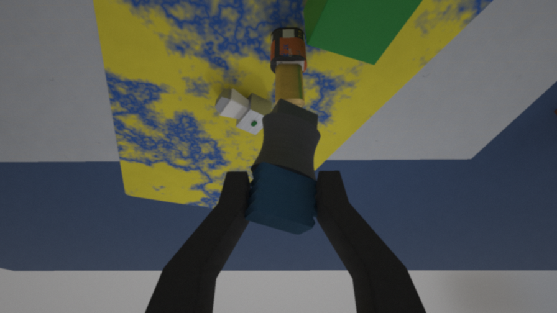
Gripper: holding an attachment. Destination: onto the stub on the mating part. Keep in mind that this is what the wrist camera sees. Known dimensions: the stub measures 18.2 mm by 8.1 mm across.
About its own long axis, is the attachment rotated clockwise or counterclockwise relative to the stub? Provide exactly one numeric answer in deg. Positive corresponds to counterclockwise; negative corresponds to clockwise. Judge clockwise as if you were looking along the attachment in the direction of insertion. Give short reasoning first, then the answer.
Across its leading end, its midline runs from (274, 105) to (312, 122)
Matched to the stub, that would run from (273, 112) to (315, 116)
So it's rolled about 26° clockwise
Answer: -26
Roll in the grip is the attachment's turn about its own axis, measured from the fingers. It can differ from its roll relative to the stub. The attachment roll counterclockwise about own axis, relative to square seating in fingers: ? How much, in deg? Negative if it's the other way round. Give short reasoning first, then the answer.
Across its leading end, its midline runs from (274, 105) to (312, 122)
Square in the fingers, that would run from (273, 112) to (315, 116)
So it's rolled about 26° clockwise
Answer: -26
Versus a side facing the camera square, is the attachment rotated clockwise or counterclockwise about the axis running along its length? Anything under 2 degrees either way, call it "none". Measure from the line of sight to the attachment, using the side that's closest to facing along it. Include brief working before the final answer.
Across its leading end, its midline runs from (274, 105) to (312, 122)
Square to the camera, that would run from (273, 111) to (315, 117)
So it's rolled about 22° clockwise
Answer: clockwise
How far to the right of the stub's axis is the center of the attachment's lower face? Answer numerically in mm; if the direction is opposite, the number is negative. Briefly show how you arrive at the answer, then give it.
Leading end at (293, 114), stub at (289, 106)
Gap along the axis ≈ 6.6 mm
Pushed straight on, it lands at (293, 106)
Its miss has a component of 3.7 px right
Scale that way ≈ 1.65 px/mm
Offset = 3.7 / 1.65 = 2.2 mm
Answer: 2.2
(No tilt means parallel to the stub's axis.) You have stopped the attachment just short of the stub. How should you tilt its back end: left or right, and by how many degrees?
Right, 8°
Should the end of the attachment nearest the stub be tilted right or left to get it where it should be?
left
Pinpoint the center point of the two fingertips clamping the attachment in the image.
(283, 182)
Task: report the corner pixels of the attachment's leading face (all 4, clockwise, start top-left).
(280, 97), (318, 114), (306, 128), (269, 113)
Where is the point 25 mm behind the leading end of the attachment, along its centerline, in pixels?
(289, 147)
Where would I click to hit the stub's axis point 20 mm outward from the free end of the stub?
(290, 131)
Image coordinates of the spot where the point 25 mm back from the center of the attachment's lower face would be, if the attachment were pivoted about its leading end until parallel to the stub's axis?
(295, 148)
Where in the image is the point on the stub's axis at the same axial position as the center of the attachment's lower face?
(290, 114)
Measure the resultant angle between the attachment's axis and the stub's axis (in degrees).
8
